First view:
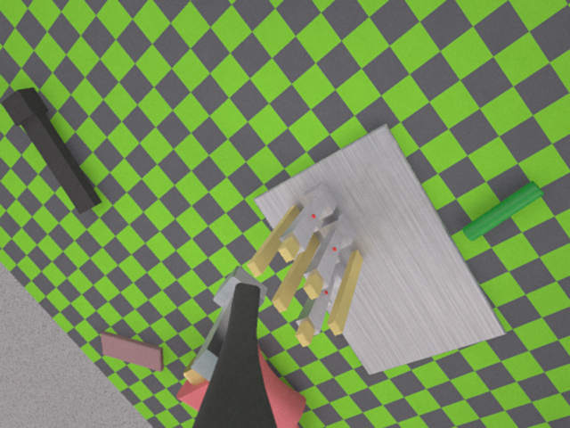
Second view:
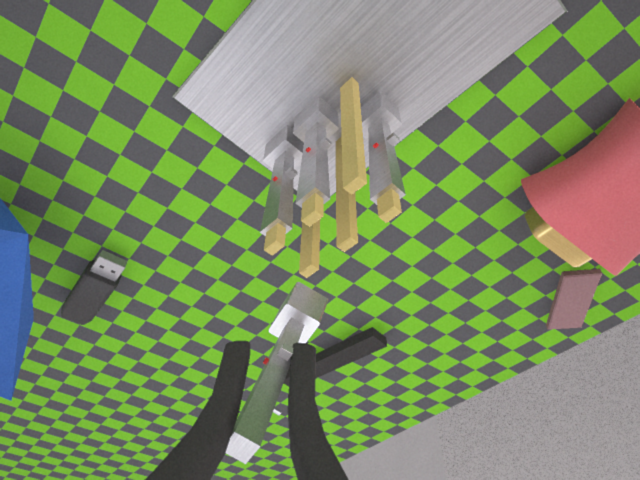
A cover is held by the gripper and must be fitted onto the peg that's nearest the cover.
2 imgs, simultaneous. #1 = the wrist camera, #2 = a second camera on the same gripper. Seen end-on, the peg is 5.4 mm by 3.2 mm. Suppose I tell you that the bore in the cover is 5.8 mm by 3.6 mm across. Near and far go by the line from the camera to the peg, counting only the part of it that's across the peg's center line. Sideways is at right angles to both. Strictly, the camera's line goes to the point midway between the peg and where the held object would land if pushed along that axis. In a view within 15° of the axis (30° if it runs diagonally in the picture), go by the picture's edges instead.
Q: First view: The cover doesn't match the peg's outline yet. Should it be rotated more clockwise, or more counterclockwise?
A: It should be rotated more clockwise.
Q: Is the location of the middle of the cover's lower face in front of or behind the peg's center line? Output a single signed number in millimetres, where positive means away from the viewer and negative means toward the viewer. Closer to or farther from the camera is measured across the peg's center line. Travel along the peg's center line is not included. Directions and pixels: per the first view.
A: -1
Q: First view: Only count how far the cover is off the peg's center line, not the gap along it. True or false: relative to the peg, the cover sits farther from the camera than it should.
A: False
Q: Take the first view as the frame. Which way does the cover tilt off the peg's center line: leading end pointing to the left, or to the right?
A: Left
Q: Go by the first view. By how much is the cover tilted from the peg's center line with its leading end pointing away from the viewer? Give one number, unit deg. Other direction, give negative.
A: 17
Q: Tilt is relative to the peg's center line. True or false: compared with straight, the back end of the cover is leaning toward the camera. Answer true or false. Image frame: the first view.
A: true
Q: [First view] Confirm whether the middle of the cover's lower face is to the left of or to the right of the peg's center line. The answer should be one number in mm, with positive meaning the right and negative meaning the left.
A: 0
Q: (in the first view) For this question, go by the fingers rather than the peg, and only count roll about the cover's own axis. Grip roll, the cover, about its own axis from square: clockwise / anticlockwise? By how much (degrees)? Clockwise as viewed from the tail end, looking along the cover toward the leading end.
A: 25° clockwise
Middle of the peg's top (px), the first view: (254, 270)
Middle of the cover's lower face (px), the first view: (243, 287)
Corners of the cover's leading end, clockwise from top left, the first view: (238, 264), (268, 288), (248, 310), (218, 287)
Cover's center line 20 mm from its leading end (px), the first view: (233, 314)
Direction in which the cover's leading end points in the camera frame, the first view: [0.05, -0.22, 0.98]
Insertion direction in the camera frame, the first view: [0.29, -0.38, 0.88]
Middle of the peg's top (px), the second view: (308, 272)
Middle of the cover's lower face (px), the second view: (304, 303)
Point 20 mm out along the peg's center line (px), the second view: (306, 326)
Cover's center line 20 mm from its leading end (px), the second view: (281, 353)
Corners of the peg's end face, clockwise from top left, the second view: (298, 273), (311, 265), (319, 270), (306, 278)
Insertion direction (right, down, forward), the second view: [0.02, -0.69, 0.72]
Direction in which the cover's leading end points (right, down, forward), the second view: [0.25, -0.52, 0.82]
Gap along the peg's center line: 13 mm
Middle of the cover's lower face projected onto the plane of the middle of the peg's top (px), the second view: (305, 270)
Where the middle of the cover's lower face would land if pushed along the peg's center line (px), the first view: (256, 268)
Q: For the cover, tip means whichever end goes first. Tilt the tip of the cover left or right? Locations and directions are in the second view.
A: Left
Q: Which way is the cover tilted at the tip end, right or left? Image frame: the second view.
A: Right
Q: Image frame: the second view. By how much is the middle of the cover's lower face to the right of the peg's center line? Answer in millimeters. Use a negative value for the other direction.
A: -1
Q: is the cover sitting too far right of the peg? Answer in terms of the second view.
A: no
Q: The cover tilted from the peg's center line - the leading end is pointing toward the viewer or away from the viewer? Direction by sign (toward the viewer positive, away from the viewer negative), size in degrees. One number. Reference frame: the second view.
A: -11
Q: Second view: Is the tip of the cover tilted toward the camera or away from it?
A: away
